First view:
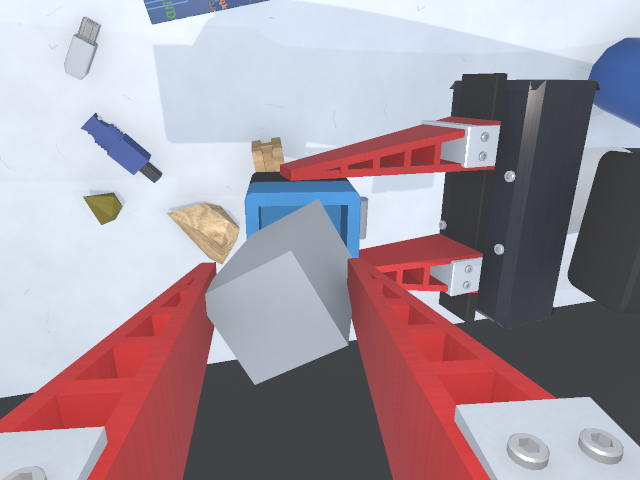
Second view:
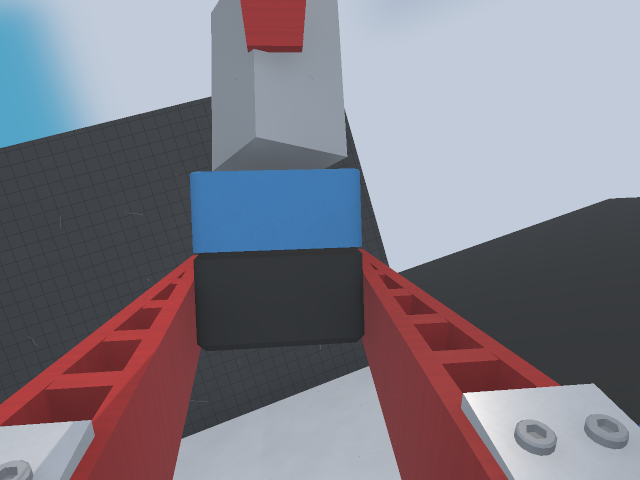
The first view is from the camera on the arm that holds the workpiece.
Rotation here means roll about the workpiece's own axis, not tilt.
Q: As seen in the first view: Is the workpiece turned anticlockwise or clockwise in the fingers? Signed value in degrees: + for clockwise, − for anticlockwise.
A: -30

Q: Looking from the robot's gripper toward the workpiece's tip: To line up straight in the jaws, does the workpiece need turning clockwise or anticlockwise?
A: clockwise

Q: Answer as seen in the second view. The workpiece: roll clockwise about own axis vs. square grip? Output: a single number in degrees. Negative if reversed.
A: 30
